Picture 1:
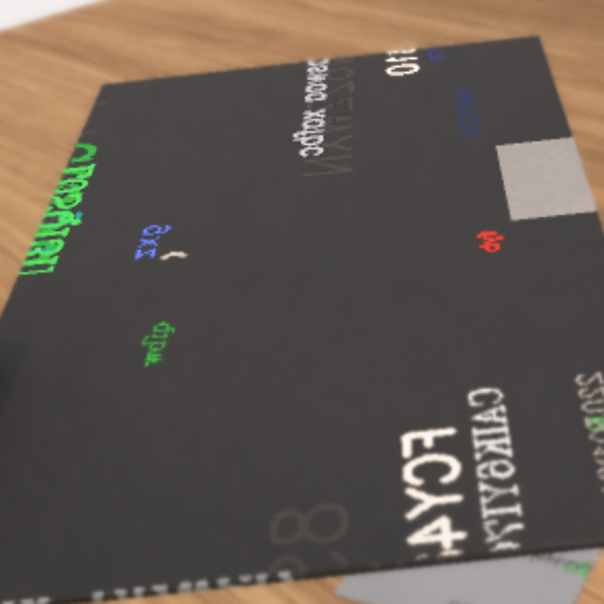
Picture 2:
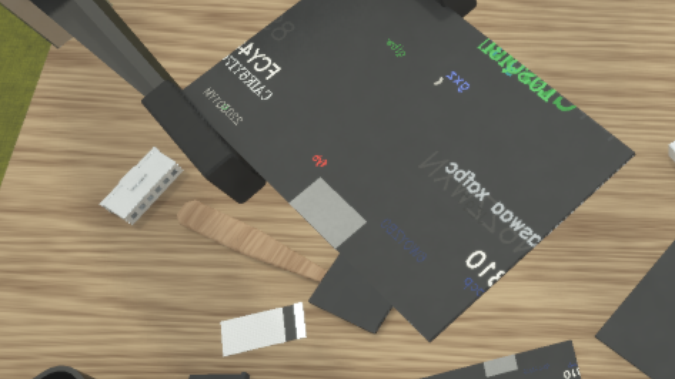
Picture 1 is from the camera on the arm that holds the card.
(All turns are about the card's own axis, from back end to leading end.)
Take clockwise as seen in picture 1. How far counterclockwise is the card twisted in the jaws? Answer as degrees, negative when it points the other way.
+5

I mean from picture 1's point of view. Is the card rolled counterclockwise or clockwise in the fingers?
Counterclockwise

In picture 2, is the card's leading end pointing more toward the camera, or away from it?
Toward

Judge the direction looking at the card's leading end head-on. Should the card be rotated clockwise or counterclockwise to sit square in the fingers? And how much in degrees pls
Counterclockwise, 5°

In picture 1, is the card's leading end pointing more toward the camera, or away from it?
Away

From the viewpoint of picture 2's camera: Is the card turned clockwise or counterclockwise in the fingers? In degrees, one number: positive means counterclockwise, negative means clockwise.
-5
